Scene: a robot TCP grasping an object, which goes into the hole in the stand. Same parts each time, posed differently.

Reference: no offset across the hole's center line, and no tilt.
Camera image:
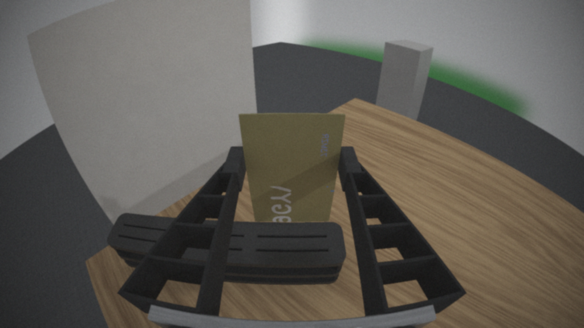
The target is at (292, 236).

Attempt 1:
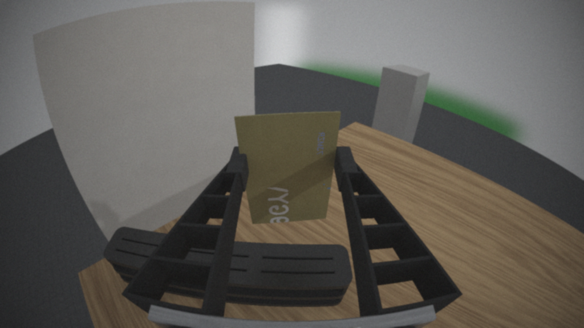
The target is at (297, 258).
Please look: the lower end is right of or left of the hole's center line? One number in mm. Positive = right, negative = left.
-8.6
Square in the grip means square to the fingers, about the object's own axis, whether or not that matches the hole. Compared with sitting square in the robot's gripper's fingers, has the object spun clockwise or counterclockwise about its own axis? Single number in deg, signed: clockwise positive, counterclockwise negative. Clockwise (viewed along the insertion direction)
-6
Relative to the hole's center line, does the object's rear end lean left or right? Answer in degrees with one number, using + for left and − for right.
+2
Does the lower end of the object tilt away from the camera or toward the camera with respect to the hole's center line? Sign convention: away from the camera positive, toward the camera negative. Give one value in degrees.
+6
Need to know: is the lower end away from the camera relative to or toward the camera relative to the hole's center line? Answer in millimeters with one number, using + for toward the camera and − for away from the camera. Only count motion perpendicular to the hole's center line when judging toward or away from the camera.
-12.2
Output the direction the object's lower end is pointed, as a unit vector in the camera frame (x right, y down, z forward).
[0.00, 0.78, 0.62]

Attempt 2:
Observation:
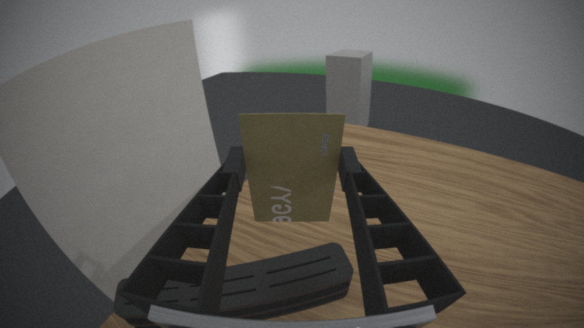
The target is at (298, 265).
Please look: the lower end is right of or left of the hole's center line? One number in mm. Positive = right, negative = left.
-2.6
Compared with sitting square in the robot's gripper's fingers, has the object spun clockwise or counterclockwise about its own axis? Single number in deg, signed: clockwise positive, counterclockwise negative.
0
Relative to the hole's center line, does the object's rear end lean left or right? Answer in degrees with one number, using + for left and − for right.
-3
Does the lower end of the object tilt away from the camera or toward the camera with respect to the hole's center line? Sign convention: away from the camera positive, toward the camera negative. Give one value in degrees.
+5
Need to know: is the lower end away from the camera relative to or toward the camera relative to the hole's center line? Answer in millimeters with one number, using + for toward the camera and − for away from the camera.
-11.1
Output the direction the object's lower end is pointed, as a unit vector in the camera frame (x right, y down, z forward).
[0.00, 0.78, 0.62]

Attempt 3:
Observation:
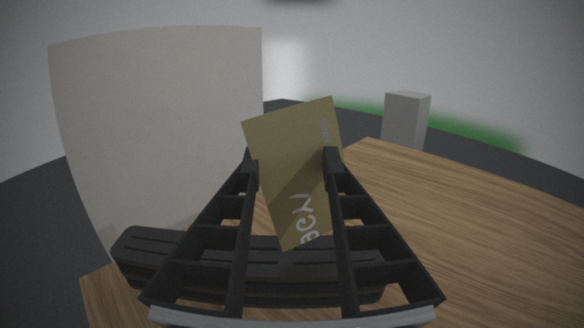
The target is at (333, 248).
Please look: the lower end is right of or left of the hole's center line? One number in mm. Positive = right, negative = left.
-10.1
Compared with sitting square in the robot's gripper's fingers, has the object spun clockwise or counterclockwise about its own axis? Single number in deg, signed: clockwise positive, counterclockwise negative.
-22
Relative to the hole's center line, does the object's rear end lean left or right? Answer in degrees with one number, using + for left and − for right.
+14
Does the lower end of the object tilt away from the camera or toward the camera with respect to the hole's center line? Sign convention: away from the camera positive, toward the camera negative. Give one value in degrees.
-2
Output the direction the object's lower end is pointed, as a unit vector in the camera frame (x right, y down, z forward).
[0.24, 0.91, 0.34]
